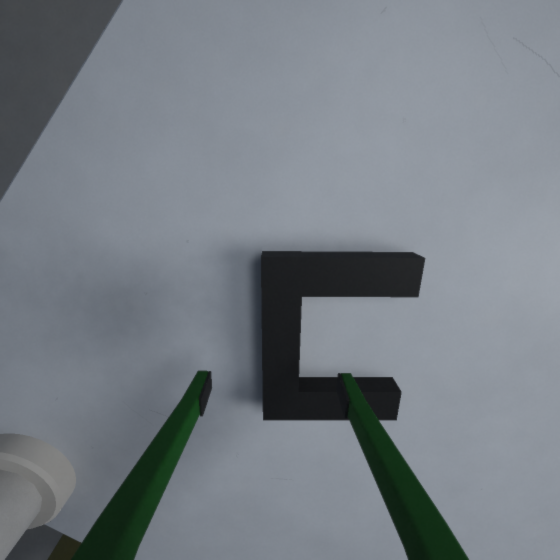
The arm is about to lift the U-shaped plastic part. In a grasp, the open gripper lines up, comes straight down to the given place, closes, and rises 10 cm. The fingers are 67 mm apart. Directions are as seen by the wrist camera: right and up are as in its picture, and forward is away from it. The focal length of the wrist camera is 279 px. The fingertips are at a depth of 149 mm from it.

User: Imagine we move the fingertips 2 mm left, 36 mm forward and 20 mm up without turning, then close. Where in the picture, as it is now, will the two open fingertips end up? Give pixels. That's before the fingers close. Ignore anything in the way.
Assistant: [221, 329] and [322, 331]

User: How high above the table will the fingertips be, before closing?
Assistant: 19 mm

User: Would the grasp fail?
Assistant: Yes

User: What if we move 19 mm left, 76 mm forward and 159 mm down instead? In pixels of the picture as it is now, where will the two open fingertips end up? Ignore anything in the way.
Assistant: [211, 542] and [294, 542]

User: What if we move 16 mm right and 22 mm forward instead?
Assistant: [246, 366] and [355, 368]

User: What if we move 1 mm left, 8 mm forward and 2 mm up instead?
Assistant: [214, 371] and [332, 372]
